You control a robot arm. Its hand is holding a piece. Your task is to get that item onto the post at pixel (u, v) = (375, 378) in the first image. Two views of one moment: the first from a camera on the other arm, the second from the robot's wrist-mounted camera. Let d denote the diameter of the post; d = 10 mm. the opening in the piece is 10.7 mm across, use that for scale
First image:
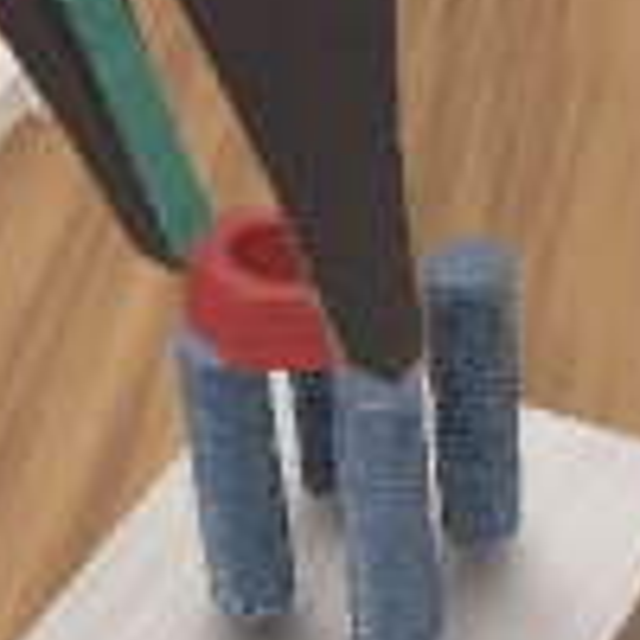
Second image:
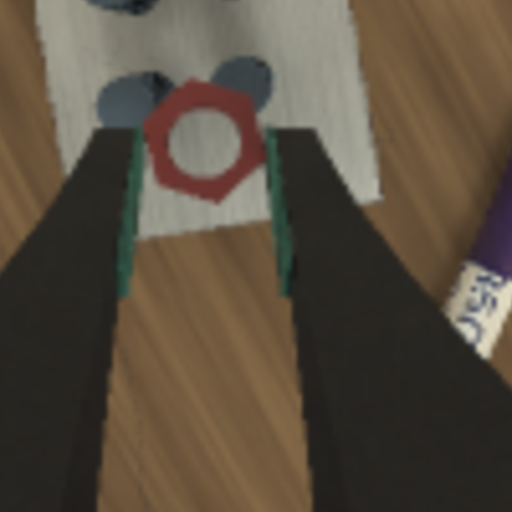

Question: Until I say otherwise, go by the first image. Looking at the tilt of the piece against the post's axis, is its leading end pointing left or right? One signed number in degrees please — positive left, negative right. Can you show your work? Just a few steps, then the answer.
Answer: Leading end at (278, 325)
10 mm back along its center line: (283, 239)
If it were straight, that would be at (268, 244)
The difference has a component of 15.6 px right
At about 10.56 px/mm, that's 15.6 / 10.56 = 1.5 mm
Its tail end leans asin(1.5 / 10) = 9° that way, so its leading end points left
Final answer: +9
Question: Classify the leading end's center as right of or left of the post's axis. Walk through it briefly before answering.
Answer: Leading end at (278, 325), post at (375, 378)
Gap along the axis ≈ 10.0 mm
Pushed straight on, it lands at (287, 403)
Its miss has a component of 90.3 px left
Scale that way ≈ 9.94 px/mm
Offset = 90.3 / 9.94 = 9.1 mm
Final answer: left
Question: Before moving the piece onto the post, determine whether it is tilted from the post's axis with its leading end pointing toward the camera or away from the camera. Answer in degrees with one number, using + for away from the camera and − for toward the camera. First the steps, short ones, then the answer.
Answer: If it were straight, the piece would be seen about 51° from end-on
It's seen about 55° from end-on
Its tail end leans 55 - 51 = 4° away from the camera, so its leading end points toward the camera
Final answer: -4
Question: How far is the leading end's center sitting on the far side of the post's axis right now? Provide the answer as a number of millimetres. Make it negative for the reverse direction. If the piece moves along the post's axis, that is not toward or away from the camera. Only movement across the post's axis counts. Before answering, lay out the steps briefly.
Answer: Leading end at (278, 325), post at (375, 378)
Gap along the axis ≈ 10.0 mm
Pushed straight on, it lands at (287, 403)
Its miss has a component of 17.4 px toward the camera
Scale that way ≈ 6.41 px/mm
Offset = 17.4 / 6.41 = 2.7 mm
Final answer: -2.7
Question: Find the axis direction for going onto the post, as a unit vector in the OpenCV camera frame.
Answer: [0.00, 0.71, 0.71]
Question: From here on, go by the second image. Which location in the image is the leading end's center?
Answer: (204, 144)
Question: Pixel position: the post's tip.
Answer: (240, 88)
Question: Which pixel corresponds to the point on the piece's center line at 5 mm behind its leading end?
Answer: (204, 141)
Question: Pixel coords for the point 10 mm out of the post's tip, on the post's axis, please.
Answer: (237, 90)
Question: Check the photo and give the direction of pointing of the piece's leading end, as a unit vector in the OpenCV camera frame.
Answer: [0.01, 0.15, 0.99]
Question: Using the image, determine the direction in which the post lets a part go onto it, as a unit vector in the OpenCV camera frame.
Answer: [0.07, 0.00, 1.00]
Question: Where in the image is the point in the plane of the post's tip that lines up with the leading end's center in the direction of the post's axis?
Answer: (209, 139)
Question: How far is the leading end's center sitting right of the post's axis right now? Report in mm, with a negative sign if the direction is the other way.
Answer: -4.9
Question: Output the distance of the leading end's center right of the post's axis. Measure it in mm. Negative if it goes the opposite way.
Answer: -4.9
